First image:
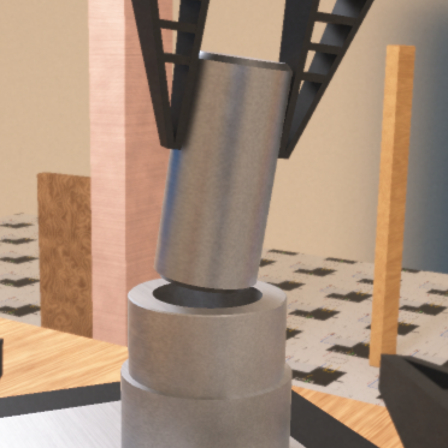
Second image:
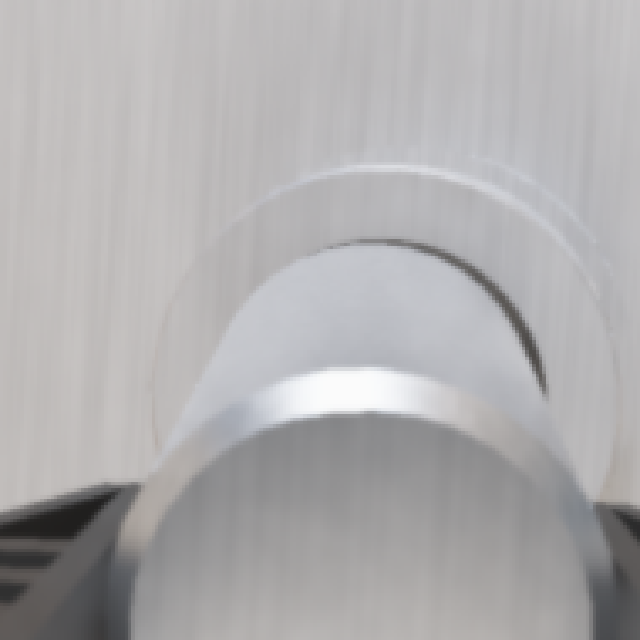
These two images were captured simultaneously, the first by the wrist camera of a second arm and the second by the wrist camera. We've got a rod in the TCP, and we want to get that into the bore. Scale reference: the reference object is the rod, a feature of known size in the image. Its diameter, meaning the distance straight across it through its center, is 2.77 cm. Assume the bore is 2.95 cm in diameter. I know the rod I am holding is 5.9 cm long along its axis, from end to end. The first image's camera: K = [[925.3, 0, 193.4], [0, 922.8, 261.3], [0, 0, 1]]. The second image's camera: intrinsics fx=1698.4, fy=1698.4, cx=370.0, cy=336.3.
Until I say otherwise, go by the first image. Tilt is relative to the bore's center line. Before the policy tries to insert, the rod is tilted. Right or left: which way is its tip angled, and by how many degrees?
Left, 8 degrees
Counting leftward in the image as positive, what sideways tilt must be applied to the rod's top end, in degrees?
8°
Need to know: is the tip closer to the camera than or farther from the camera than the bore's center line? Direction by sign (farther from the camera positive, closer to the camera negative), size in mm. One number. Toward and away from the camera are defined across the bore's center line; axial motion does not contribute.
0
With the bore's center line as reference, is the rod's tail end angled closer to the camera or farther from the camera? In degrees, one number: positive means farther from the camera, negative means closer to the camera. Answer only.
-1
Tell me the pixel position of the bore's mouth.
[207, 293]
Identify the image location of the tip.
[204, 279]
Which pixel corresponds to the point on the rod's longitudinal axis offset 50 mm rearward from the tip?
[233, 91]
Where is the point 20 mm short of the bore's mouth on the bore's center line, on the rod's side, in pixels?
[208, 219]
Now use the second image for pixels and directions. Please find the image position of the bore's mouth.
[382, 403]
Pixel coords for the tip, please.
[370, 399]
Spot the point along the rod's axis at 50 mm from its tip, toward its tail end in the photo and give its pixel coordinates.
[363, 581]
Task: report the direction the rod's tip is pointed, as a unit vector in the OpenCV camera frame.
[0.01, -0.17, 0.98]
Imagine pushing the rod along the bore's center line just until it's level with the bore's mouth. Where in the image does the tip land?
[375, 394]
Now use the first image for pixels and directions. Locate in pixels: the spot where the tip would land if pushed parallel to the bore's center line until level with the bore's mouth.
[204, 293]
